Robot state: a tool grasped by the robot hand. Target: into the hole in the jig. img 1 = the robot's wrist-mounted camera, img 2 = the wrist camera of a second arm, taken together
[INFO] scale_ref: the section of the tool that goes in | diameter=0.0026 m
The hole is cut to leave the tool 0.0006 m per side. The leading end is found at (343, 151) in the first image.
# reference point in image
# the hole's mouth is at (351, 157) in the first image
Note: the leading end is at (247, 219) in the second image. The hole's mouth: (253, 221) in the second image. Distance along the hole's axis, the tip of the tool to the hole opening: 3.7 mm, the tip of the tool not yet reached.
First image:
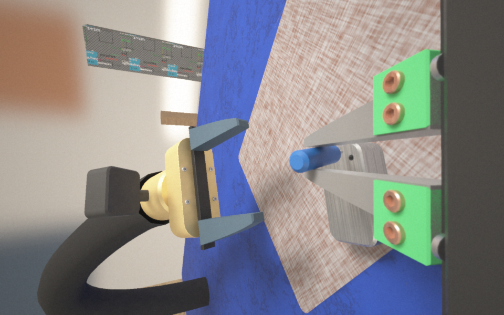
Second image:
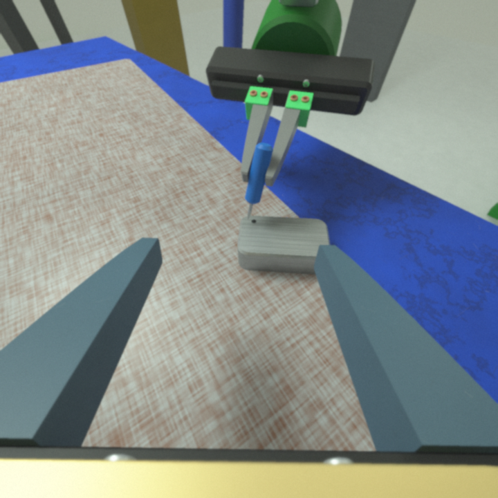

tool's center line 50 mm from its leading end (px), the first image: (302, 160)
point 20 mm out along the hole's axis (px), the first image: (328, 157)
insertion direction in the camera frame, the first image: [0.91, 0.00, 0.42]
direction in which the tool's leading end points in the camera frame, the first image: [0.71, -0.11, 0.70]
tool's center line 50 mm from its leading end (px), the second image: (263, 153)
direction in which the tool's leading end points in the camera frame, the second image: [-0.20, 0.80, 0.57]
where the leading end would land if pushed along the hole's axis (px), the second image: (247, 223)
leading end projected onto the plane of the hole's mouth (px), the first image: (347, 151)

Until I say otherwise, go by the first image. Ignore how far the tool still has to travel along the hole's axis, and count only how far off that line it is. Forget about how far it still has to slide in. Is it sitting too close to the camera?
No

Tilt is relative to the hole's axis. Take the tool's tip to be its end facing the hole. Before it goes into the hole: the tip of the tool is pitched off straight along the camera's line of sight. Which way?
Away from the lens

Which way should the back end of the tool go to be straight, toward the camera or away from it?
Away from the camera, by 20°.

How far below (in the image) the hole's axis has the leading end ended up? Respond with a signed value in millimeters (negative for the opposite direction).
-4.1

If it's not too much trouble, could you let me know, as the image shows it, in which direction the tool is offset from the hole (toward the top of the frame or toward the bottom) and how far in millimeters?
Toward the top of the frame, 4.1 mm

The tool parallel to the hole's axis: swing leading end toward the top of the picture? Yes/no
no

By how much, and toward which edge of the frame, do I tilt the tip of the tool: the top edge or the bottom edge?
6° toward the bottom edge

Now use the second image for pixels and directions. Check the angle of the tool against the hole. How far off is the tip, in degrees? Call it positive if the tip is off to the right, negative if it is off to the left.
-11°

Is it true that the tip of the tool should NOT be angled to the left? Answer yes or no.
yes
